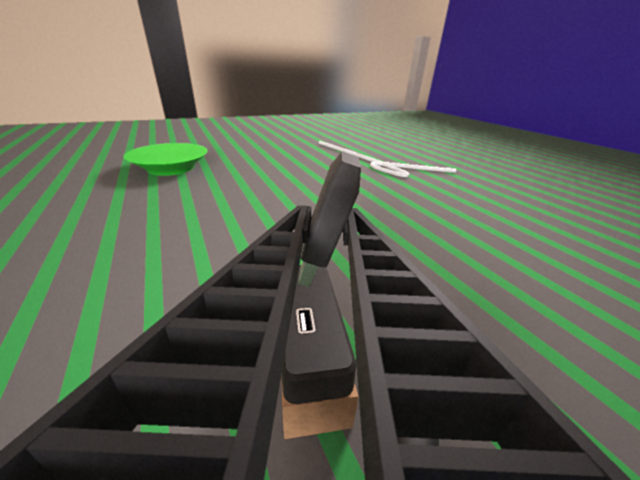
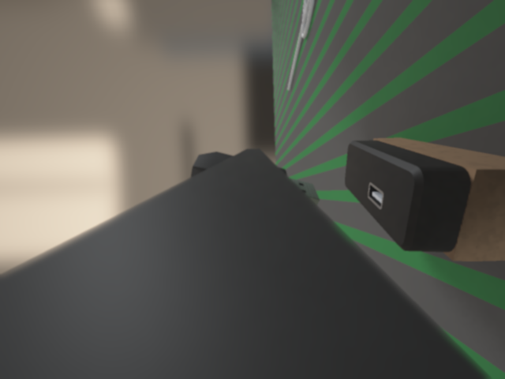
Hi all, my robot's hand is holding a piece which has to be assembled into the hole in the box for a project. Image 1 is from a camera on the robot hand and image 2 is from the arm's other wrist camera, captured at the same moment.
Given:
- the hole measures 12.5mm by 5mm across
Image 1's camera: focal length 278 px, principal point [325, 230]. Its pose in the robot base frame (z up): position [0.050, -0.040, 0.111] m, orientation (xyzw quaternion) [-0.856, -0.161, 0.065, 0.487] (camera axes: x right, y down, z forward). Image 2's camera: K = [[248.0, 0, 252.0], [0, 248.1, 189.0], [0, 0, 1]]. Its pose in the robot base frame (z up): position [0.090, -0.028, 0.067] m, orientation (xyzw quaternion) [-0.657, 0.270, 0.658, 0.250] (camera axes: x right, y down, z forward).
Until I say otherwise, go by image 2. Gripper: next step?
Swing the piece's rear end 13 degrees toward the bottom of the picture and 13 degrees to the far side, pivoting on its tip. Twist it 11 degrees counterclockwise, as seen from its rear end. Move the piece 1 mm toward the top of the picture and 1 mm to the far side. Then guide it straight in.
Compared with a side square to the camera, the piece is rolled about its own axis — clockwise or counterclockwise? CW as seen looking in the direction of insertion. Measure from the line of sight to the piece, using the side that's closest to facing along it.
Clockwise
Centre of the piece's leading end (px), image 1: [305, 275]
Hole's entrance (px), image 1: [305, 319]
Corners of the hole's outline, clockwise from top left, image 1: [298, 310], [309, 309], [313, 330], [300, 331]
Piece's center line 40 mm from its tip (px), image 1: [343, 177]
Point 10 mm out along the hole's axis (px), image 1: [305, 300]
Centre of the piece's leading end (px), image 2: [314, 196]
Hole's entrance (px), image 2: [375, 195]
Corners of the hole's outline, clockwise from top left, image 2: [370, 184], [382, 194], [380, 207], [368, 196]
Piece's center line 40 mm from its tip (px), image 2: [211, 170]
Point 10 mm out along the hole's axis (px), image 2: [347, 195]
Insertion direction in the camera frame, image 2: [1.00, 0.01, -0.10]
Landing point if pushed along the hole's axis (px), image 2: [376, 196]
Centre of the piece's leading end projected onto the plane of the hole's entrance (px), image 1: [305, 322]
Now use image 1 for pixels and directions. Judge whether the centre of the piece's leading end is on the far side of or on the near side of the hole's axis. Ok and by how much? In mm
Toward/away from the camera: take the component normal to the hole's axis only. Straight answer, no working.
Near side, 1 mm
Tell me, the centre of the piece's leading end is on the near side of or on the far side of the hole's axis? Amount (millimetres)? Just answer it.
Near side, 1 mm
